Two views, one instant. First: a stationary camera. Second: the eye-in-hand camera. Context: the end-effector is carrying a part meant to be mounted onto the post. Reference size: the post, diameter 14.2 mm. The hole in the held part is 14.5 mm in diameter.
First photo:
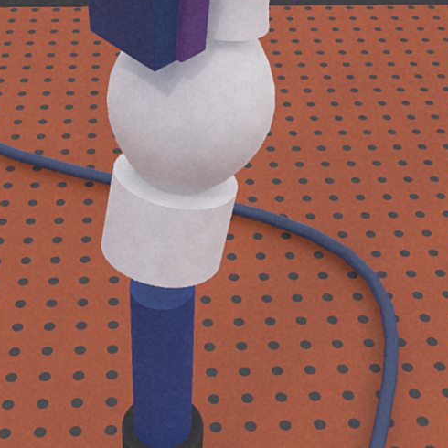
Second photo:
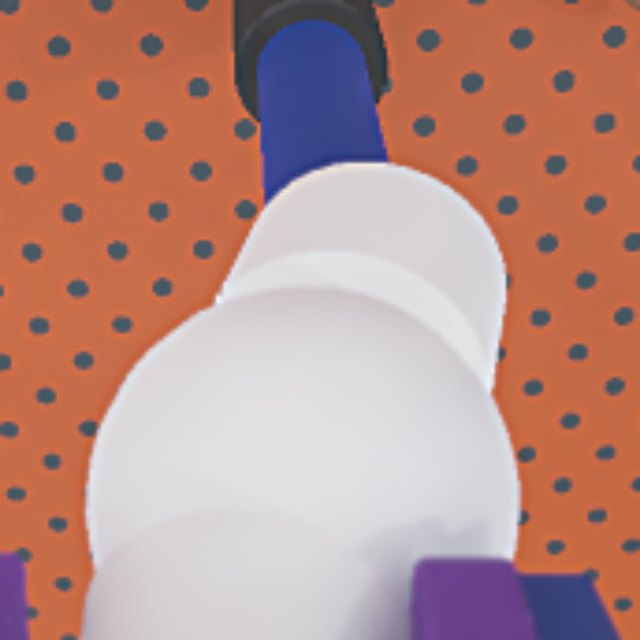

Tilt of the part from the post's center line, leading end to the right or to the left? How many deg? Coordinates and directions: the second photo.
Right, 13°
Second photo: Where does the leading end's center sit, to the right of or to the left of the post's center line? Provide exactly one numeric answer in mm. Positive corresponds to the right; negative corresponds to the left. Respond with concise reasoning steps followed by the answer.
Leading end at x=372, y=281, post at x=335, y=240
Gap along the axis ≈ 13.0 mm
Pushed straight on, it lands at x=361, y=221
Its miss has a component of 28.7 px to the right
Scale that way ≈ 9.9 px/mm
Offset = 28.7 / 9.9 = 2.9 mm
Final answer: 2.9
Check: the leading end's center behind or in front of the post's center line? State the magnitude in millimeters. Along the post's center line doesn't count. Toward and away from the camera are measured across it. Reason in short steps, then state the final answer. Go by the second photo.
The second photo: leading end at x=372, y=281, post at x=335, y=240
The first photo: leading end at x=161, y=252, post at x=162, y=285
Let g be the gap along the axis, d the offset away from the second photo's camera, and s the offset to the right in the second photo
s ≈ 2.9 mm
In the second photo it looks 4.4 mm out along the axis: 0.45 g + 0.89 d - 0.02 s = 4.4
In the first photo it looks 6.7 mm out along the axis: 0.7 g + 0.4 d - 0.59 s = 6.7
Solving: g = 12.9 mm, d = -1.5 mm
Final answer: In front, 1.5 mm
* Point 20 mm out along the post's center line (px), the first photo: x=162, y=215
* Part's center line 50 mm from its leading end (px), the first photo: x=206, y=23
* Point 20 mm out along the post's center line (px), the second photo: x=350, y=339
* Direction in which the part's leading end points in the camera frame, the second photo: [0.23, -0.48, 0.84]
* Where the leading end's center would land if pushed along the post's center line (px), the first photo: x=161, y=296
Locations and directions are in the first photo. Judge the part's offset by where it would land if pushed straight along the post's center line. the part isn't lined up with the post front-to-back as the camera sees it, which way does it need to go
back, away from the camera
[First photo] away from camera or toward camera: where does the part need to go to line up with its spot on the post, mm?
away from camera, 3.3 mm
